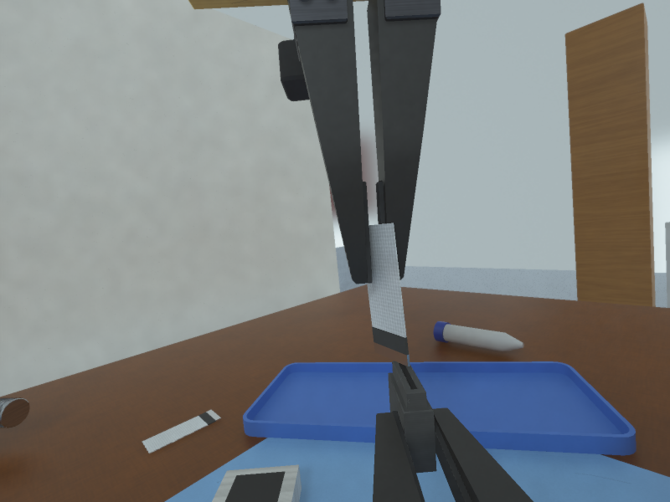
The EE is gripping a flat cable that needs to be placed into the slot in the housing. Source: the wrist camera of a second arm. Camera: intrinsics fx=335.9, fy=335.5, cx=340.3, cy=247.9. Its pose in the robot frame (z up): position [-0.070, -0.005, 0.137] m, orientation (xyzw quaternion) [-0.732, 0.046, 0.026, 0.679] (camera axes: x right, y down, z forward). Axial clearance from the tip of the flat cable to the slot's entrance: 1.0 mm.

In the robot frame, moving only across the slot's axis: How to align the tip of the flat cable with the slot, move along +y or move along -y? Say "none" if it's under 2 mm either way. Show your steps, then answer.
Move right ≈ 5.0 mm, along [0.98, -0.18, -0.03]
Move to the far side ≈ -10.3 mm, along [0.18, 0.98, -0.01]
y: 5.0 × -0.18 + -10.3 × 0.98 = -11.0 mm
So: -y
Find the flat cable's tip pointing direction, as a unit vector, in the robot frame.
[0.03, 0.00, -1.00]
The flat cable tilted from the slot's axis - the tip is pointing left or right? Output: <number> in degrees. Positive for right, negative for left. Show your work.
Tip at (391, 358)
30 mm back along its center line: (381, 276)
If it were straight, that would be at (386, 275)
The difference has a component of 5.0 px left
At about 2.87 px/mm, that's 5.0 / 2.87 = 1.7 mm
Its tail end leans asin(1.7 / 30) = 3° that way, so its tip points right
So: 3
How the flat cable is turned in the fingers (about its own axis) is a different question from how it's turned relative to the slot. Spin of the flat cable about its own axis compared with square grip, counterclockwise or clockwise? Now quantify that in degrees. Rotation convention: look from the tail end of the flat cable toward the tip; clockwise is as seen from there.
30° counterclockwise
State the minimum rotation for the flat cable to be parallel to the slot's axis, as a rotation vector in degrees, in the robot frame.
[0, 3, 0]
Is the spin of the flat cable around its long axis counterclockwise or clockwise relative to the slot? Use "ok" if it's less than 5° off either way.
counterclockwise
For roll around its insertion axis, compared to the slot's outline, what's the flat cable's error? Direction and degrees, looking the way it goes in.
Counterclockwise 30°
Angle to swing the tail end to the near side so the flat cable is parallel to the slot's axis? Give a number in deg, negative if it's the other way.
-1
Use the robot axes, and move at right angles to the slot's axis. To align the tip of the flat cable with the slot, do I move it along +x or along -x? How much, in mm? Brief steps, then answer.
Move right ≈ 5.0 mm, along [0.98, -0.18, -0.03]
Move to the far side ≈ -10.3 mm, along [0.18, 0.98, -0.01]
x: 5.0 × 0.98 + -10.3 × 0.18 = 3.0 mm
So: 3.0 mm +x
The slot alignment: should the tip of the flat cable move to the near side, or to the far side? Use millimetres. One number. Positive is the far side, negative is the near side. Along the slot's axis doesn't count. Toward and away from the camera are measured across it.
-10.3
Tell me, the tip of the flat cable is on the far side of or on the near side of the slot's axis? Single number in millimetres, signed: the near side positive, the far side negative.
-10.3
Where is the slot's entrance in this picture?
(407, 374)
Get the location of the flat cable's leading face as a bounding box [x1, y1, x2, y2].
[374, 351, 410, 366]
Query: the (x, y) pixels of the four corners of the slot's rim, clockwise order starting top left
(398, 362), (403, 362), (417, 388), (411, 388)
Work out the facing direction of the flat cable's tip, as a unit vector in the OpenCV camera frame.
[0.12, 0.99, 0.08]
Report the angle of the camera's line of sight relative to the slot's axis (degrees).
65
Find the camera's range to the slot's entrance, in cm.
11.9 cm
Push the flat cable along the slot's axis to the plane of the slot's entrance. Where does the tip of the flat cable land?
(391, 361)
